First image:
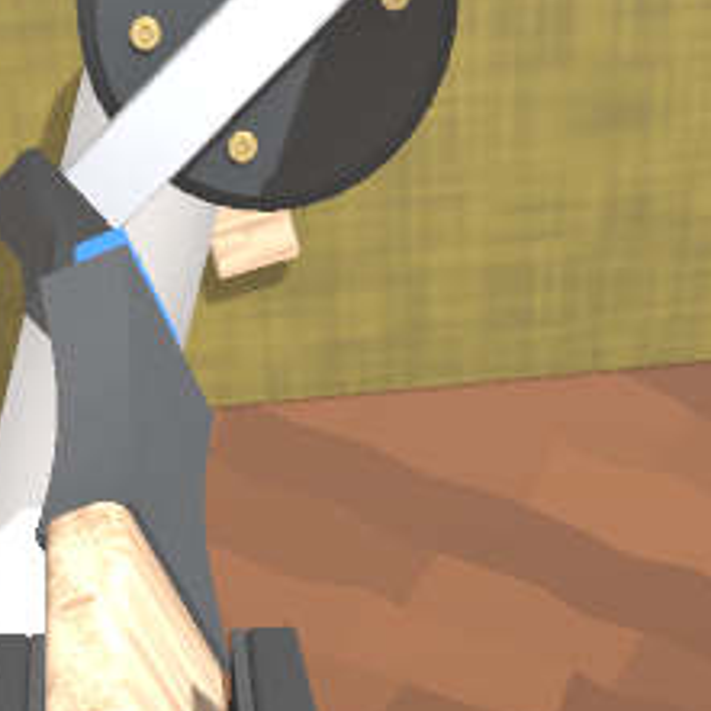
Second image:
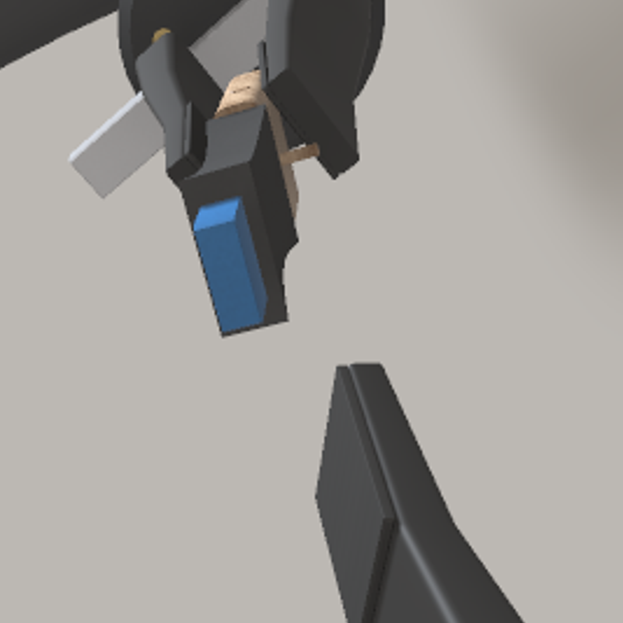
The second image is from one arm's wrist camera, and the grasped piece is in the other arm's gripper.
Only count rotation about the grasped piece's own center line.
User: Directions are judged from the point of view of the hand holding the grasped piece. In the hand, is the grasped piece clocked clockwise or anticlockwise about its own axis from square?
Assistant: Anticlockwise
